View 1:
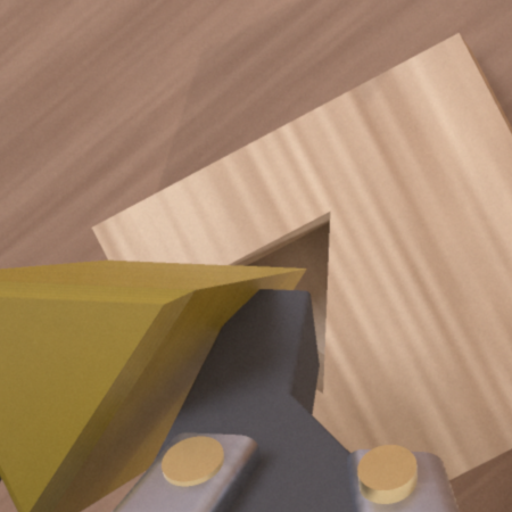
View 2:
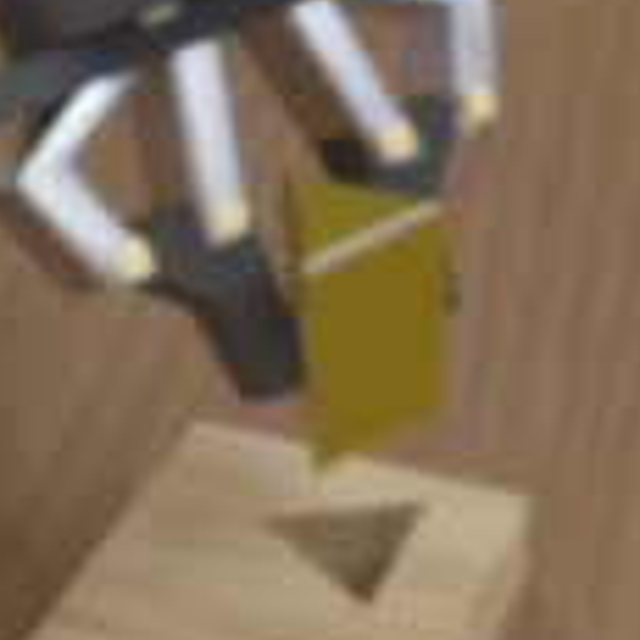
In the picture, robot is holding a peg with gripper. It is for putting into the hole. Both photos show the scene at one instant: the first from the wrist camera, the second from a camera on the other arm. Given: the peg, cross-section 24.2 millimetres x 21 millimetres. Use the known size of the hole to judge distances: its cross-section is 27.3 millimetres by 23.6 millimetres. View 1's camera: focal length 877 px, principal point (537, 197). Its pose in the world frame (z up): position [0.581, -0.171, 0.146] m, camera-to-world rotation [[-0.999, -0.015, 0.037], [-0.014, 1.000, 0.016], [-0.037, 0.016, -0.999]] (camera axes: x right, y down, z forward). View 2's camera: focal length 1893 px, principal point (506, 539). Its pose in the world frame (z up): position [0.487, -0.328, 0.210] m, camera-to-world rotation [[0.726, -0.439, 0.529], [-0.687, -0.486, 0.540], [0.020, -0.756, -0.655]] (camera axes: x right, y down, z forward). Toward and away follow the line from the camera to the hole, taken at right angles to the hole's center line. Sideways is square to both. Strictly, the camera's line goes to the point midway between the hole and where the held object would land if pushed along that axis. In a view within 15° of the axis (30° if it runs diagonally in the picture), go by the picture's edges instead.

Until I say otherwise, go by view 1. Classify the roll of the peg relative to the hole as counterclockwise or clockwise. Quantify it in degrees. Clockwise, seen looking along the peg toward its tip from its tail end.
30 degrees clockwise
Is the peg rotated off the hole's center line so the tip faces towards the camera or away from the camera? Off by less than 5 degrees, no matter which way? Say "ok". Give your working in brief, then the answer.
If it were straight, the peg would be seen about 24° from end-on
It's seen about 21° from end-on
Its tail end leans 24 - 21 = 3° towards the camera, so its tip points away from the camera
Answer: ok
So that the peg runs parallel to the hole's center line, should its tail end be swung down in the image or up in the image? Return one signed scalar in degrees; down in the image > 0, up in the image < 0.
2
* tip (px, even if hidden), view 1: (207, 321)
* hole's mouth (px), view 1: (274, 300)
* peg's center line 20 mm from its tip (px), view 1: (132, 343)
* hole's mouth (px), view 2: (352, 541)
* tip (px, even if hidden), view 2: (351, 422)
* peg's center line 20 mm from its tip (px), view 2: (346, 312)
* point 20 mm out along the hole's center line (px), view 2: (347, 439)
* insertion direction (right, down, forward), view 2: [-0.02, 0.76, 0.65]
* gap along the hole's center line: 23.3 mm
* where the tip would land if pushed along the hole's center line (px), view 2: (356, 541)
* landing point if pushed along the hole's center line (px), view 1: (272, 296)
